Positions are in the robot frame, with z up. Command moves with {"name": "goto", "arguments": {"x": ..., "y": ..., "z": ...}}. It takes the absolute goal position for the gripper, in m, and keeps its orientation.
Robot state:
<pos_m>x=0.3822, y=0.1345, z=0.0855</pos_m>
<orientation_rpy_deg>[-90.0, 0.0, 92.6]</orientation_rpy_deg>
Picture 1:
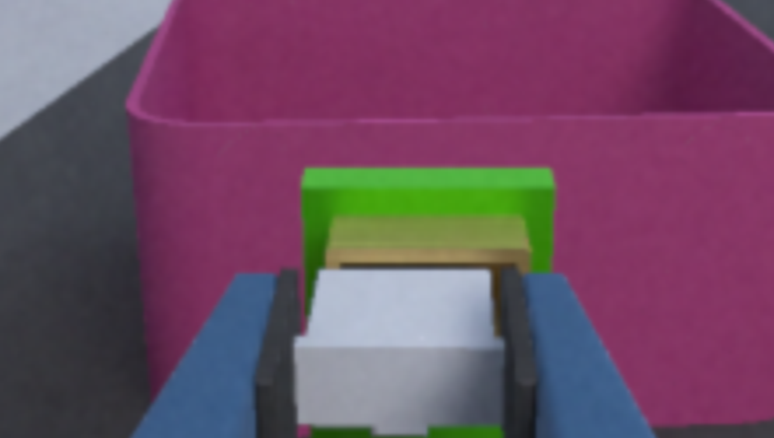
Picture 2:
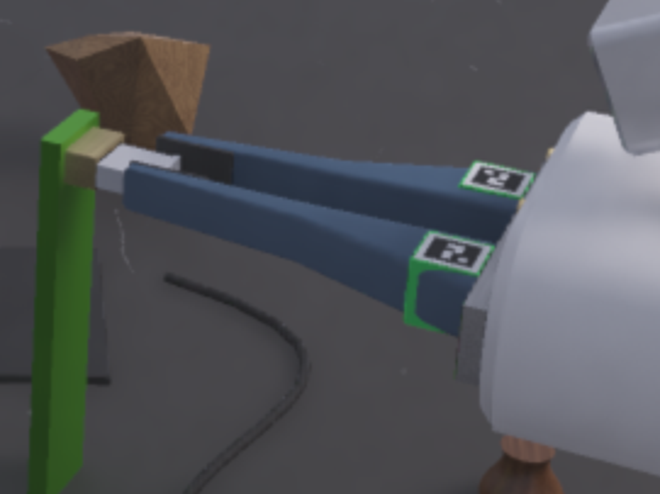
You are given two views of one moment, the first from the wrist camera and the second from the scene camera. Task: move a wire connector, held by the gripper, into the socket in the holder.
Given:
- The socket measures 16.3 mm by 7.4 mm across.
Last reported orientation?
[-90.0, 0.0, 92.6]
